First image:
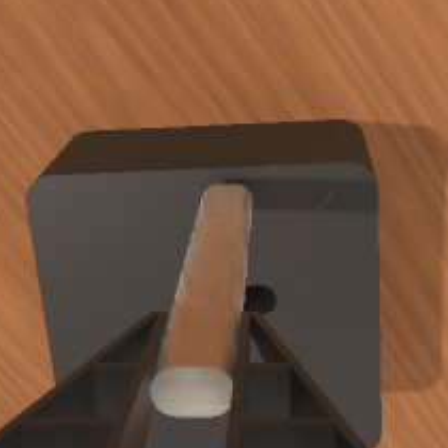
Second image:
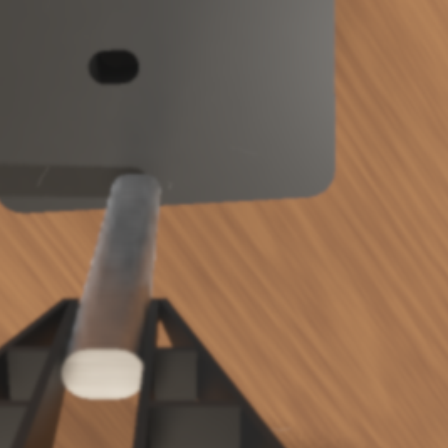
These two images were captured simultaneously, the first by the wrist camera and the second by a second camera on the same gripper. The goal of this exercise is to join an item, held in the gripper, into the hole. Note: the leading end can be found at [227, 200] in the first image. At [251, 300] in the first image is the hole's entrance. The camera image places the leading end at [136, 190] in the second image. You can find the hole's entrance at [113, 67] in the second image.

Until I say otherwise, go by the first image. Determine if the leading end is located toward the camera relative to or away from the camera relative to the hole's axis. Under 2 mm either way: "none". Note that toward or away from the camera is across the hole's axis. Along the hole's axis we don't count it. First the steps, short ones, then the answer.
Leading end at [227, 200], hole at [251, 300]
Gap along the axis ≈ 6.5 mm
Pushed straight in, it lands at [229, 191]
Its miss has a component of 104.1 px toward the camera
Scale that way ≈ 3.29 px/mm
Offset = 104.1 / 3.29 = 31.6 mm
Final answer: Toward
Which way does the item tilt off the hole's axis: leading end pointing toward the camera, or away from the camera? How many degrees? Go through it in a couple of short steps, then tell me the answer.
If it were straight, the item would be seen about 21° from end-on
It's seen about 19° from end-on
Its rear end leans 21 - 19 = 2° toward the camera, so its leading end points away from the camera
Final answer: Away, 2 deg
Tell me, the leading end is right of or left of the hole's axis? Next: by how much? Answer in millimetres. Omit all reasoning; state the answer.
Left, 10.7 mm
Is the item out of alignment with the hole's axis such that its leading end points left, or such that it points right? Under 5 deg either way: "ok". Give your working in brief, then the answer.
Leading end at [227, 200]
50 mm back along its center line: [213, 276]
If it were straight, that would be at [209, 285]
The difference has a component of 3.1 px right
At about 4.82 px/mm, that's 3.1 / 4.82 = 0.6 mm
Its rear end leans asin(0.6 / 50) = 1° that way, so its leading end points left
Final answer: ok
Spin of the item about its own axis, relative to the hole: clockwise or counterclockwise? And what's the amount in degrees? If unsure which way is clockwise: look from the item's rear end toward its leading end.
Clockwise, 3 deg
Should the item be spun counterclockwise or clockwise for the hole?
Counterclockwise
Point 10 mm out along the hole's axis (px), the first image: [250, 317]
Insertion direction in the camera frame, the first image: [0.02, -0.33, 0.94]
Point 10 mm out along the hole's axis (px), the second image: [111, 72]
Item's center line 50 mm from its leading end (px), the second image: [123, 263]
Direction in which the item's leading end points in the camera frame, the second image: [0.00, -0.29, 0.96]
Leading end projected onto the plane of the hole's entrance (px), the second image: [137, 183]
